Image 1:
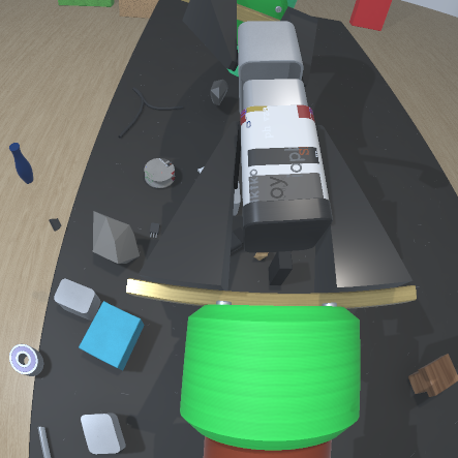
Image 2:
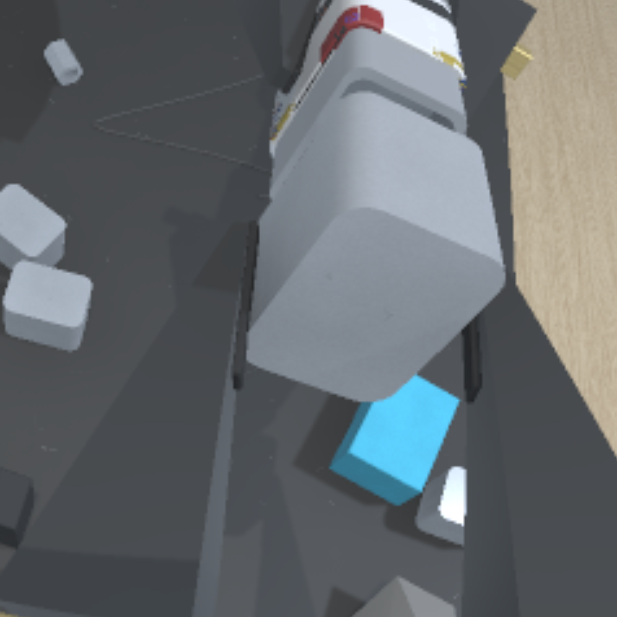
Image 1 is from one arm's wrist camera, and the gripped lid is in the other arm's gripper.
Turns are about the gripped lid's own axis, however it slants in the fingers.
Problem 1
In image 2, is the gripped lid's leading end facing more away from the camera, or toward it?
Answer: away

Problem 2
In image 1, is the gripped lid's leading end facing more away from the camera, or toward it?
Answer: toward

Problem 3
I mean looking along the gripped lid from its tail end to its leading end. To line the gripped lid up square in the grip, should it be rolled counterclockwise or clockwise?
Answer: counterclockwise
